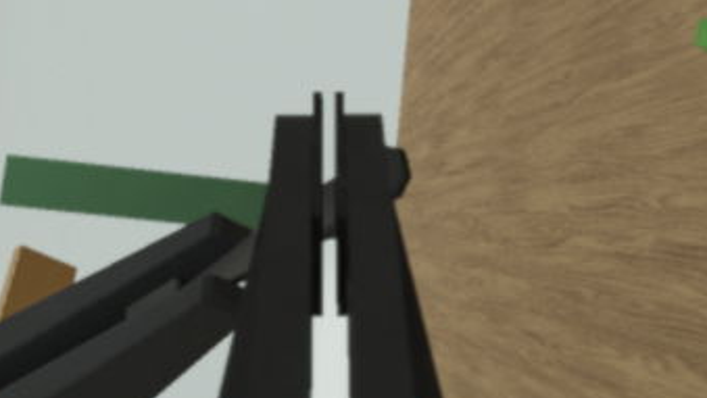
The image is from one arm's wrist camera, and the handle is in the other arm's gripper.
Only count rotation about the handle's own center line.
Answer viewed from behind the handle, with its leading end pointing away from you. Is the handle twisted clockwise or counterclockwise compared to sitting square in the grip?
clockwise
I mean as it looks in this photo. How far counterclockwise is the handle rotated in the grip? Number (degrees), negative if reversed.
15
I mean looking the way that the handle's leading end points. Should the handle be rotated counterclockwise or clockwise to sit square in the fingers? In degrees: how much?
counterclockwise, 15°
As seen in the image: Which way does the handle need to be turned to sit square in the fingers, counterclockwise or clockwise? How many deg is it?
clockwise, 15°
